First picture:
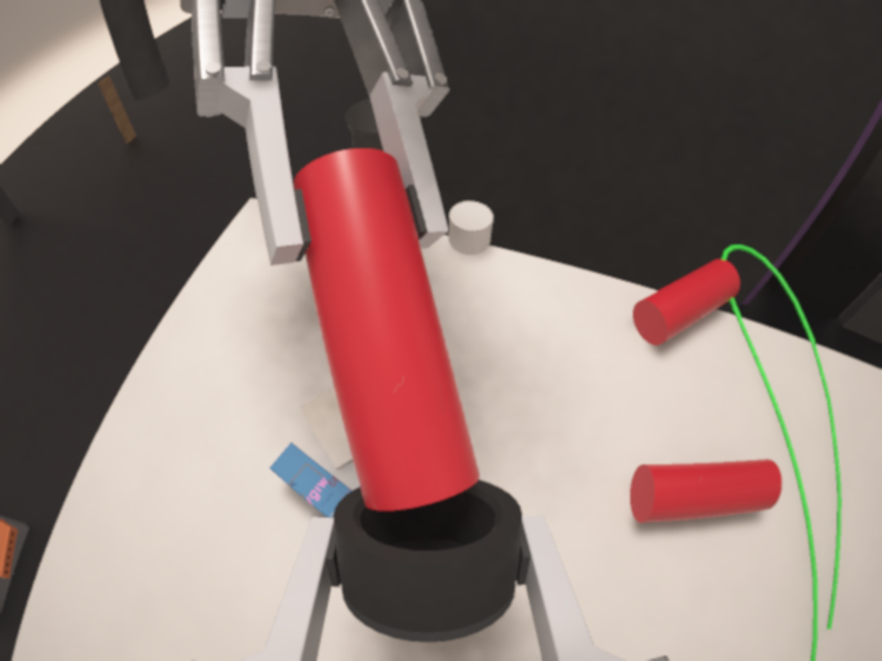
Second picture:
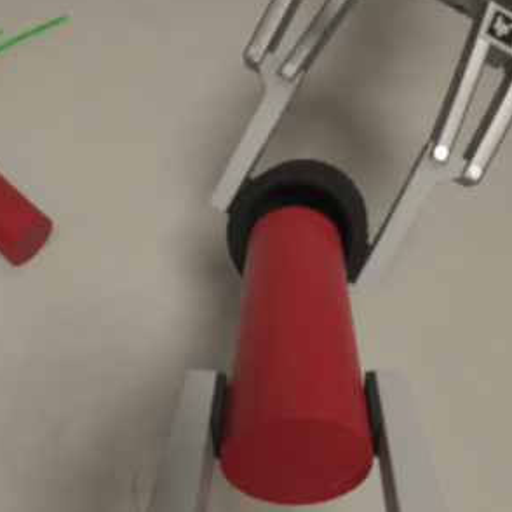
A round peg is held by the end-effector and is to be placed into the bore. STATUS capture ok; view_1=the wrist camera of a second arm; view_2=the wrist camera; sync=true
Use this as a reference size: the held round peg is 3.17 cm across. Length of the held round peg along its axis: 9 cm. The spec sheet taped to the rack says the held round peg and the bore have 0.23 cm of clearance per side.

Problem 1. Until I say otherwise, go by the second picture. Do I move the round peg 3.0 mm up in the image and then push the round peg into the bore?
No. Swing the round peg's rear end 7° left and 16° up in the image, pivoting on its tip. Then make that move, and push it straight in.
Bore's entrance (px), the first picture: [427, 510]
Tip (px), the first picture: [422, 488]
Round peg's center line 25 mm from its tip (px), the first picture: [398, 399]
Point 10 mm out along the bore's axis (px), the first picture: [427, 477]
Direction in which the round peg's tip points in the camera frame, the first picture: [0.25, 0.96, -0.11]
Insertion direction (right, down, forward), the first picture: [0.01, 1.00, 0.08]
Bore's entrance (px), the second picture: [296, 236]
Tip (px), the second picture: [294, 248]
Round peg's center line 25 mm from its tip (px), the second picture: [294, 290]
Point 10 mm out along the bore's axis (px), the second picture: [293, 243]
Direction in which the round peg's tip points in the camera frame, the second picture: [0.02, -0.30, 0.95]
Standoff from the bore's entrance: 5.3 mm
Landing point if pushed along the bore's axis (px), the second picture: [296, 245]
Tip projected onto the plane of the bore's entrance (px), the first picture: [422, 505]
